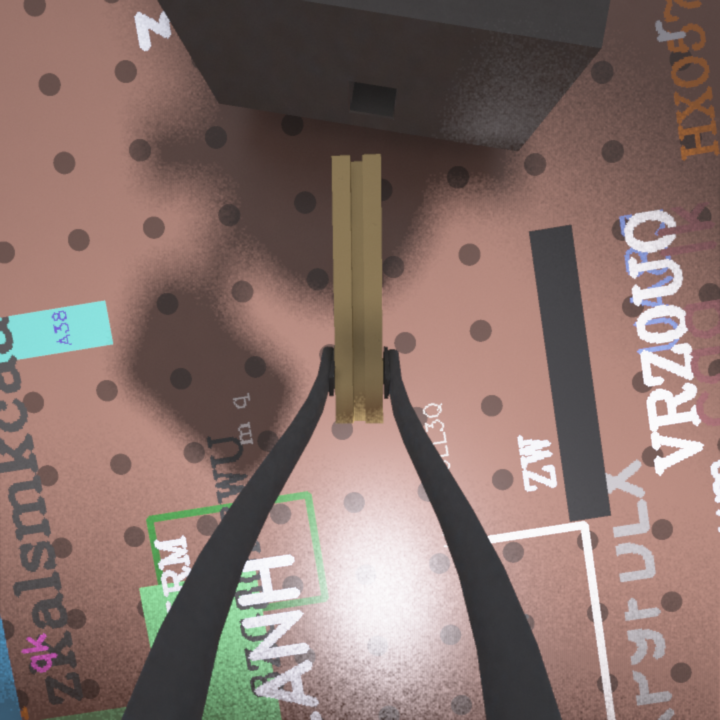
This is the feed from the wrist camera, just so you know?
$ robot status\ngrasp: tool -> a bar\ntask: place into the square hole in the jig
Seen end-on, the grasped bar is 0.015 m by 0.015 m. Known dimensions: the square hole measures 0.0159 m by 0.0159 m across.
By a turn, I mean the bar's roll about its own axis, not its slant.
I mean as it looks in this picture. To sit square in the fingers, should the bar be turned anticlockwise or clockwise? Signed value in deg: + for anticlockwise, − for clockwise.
-3.2

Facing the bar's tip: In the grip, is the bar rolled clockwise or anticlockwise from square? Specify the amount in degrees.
Clockwise, 3.2 degrees

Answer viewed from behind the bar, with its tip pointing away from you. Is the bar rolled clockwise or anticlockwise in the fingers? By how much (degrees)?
Anticlockwise, 3.2 degrees
